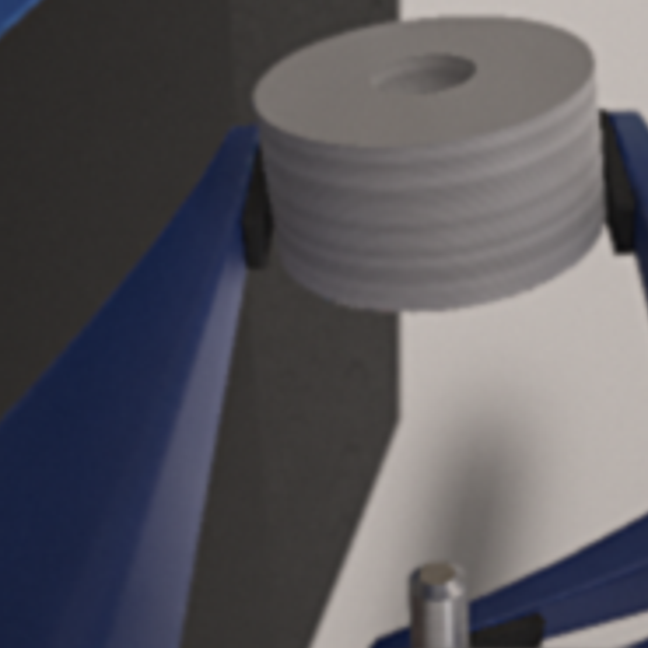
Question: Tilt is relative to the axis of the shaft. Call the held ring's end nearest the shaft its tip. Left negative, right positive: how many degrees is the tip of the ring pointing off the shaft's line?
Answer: 4°
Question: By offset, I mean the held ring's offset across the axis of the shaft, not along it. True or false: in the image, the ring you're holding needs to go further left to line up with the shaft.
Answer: True
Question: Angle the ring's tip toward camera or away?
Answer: away
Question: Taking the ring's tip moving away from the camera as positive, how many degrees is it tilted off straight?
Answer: -2°
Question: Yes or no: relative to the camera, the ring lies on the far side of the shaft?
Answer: Yes
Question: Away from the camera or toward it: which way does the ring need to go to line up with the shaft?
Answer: toward
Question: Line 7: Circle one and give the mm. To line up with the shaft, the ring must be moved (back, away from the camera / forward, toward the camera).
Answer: Forward, toward the camera, 3.8 mm
